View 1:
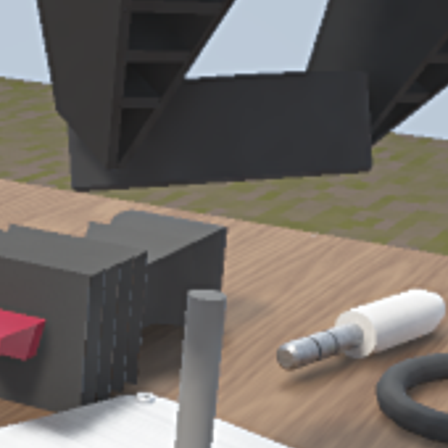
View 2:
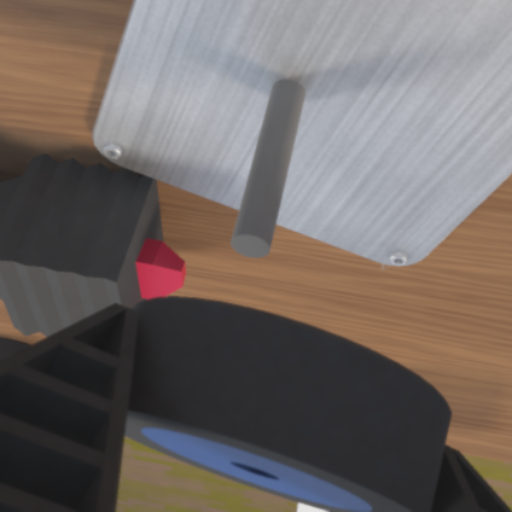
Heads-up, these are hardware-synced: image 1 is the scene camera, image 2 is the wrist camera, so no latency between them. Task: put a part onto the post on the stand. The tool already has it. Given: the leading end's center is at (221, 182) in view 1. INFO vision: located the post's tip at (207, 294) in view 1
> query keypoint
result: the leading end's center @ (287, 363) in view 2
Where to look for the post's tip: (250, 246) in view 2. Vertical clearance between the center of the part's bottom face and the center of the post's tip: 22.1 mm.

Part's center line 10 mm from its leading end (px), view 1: (217, 120)
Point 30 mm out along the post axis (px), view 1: (223, 123)
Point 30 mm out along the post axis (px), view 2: (209, 413)
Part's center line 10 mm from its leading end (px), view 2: (267, 430)
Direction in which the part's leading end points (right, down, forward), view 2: [0.30, -0.85, 0.43]
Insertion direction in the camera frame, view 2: [0.19, -0.76, 0.62]
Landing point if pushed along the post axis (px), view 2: (311, 241)
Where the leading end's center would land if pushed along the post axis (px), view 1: (209, 312)
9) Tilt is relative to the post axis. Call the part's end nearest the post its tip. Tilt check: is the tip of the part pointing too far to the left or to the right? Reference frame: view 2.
right
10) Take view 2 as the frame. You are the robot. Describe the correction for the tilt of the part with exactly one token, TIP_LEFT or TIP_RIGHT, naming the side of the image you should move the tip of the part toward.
TIP_LEFT
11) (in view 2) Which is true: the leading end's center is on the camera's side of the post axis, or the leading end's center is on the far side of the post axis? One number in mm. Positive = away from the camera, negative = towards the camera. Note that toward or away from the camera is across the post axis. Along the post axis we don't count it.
-5.4
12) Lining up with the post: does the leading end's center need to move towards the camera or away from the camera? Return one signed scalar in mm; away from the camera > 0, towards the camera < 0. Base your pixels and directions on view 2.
5.4
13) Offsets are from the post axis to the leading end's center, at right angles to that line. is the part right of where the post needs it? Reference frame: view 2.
yes
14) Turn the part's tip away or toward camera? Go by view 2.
away
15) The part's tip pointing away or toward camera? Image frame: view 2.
toward
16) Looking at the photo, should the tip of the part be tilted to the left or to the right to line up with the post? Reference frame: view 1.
To the left.
